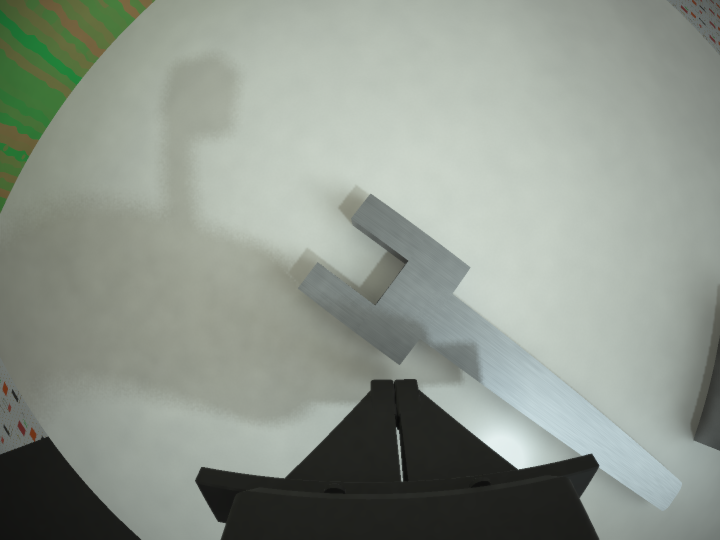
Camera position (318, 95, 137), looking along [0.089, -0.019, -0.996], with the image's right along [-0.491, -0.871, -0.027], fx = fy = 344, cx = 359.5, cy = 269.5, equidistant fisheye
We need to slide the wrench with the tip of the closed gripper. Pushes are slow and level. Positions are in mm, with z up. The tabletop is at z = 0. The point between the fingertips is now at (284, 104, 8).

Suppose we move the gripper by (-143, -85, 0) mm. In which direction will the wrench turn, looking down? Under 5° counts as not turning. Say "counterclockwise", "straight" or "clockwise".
straight
